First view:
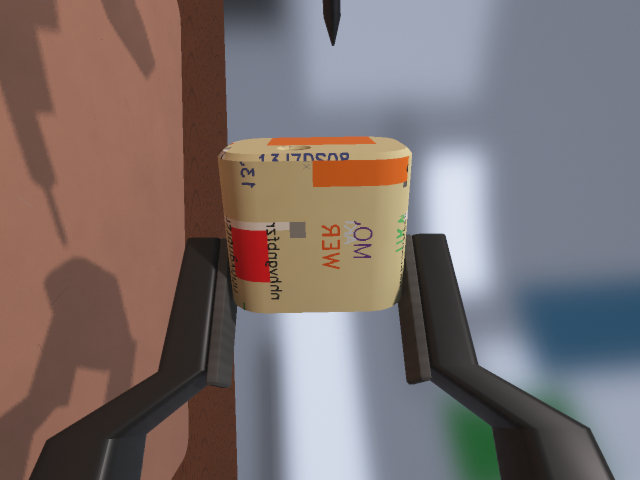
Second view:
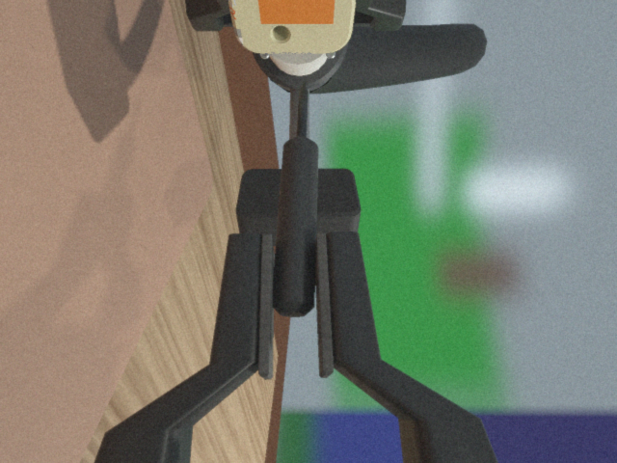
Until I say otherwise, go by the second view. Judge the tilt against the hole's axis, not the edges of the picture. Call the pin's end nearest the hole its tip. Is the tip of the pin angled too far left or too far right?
Too far right

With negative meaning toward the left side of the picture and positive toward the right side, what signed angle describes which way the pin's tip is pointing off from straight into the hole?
+2.3°

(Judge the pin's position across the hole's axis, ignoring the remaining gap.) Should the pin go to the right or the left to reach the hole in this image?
The left

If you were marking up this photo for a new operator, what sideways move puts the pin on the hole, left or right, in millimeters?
Left, 7.7 mm

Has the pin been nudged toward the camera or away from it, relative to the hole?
Away from it

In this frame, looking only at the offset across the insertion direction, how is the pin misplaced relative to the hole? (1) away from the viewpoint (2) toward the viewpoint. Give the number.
1

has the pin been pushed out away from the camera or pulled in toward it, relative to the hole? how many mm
pushed out away from the camera, 2.8 mm
